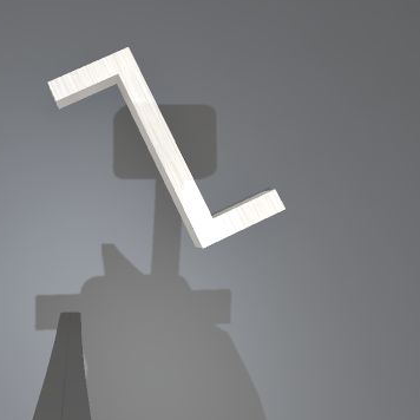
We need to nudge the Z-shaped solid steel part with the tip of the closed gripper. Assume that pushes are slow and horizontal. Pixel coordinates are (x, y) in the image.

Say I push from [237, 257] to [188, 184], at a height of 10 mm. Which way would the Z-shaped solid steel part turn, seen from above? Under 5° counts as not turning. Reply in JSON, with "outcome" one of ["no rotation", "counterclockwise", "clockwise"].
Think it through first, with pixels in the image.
In the image, it goes mostly up.
The center of mass is at [162, 147].
The push's line passes through the center of mass.
Pushing up, through the center of mass, slides it with almost no turn.
Answer: {"outcome": "no rotation"}
